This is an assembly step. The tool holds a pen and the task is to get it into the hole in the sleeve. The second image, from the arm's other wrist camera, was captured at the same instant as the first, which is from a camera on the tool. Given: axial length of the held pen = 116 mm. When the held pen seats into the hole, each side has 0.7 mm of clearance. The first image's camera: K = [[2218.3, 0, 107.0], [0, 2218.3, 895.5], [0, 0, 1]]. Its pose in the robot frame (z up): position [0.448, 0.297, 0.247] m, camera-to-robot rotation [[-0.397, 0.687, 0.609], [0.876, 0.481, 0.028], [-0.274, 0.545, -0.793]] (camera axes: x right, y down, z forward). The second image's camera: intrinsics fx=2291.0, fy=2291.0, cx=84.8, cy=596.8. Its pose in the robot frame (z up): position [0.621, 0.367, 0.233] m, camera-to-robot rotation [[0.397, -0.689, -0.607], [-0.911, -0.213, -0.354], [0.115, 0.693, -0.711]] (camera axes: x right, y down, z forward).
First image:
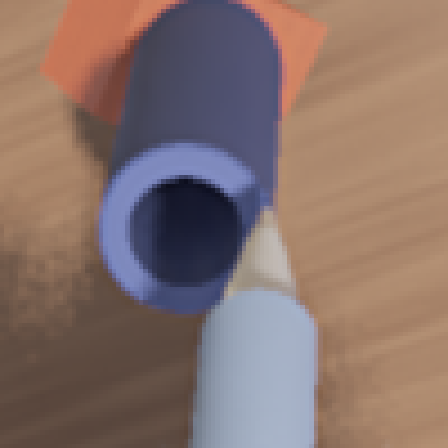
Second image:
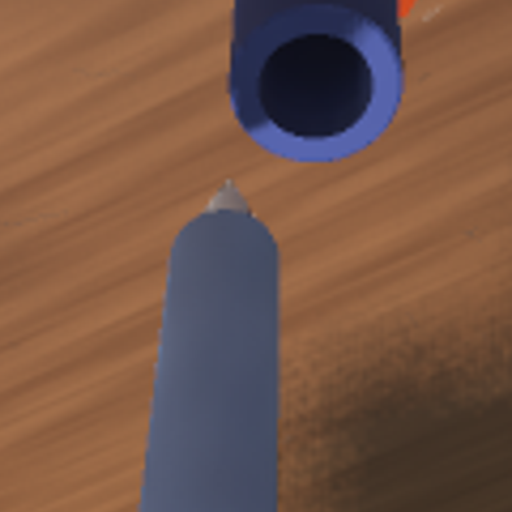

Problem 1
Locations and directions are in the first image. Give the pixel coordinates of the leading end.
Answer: (267, 212)

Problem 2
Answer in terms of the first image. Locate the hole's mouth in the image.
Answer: (185, 232)

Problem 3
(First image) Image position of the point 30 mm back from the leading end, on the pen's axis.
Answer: (253, 415)

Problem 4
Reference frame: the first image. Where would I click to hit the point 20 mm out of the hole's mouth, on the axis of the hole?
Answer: (172, 324)

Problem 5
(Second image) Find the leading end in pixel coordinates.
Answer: (229, 184)

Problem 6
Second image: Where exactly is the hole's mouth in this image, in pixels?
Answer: (315, 87)

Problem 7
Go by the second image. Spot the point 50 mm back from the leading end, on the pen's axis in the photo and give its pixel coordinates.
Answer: (214, 412)

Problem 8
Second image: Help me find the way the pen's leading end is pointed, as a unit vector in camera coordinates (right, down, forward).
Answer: [0.08, -0.50, 0.86]

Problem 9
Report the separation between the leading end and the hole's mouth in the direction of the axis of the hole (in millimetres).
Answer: 8.9 mm

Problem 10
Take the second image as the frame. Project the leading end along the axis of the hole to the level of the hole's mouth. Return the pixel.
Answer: (232, 139)

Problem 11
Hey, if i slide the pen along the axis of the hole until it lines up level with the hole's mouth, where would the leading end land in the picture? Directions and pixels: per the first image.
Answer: (270, 174)

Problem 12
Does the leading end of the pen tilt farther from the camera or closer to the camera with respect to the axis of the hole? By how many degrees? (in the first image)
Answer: Closer, 9.3 deg

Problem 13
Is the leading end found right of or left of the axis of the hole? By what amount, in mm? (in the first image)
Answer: Right, 7.3 mm

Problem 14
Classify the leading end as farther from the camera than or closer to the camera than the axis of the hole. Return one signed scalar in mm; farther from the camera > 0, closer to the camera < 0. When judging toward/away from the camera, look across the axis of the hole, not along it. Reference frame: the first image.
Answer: -6.4

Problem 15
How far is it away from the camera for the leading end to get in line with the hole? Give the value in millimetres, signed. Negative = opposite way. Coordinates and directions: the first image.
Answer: 6.4

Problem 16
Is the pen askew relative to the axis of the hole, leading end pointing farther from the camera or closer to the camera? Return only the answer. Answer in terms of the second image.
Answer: Farther

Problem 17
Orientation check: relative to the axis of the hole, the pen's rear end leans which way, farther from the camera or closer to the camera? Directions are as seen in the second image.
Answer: Closer

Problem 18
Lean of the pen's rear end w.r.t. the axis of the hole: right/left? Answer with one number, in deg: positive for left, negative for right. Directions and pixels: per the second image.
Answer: -0.3
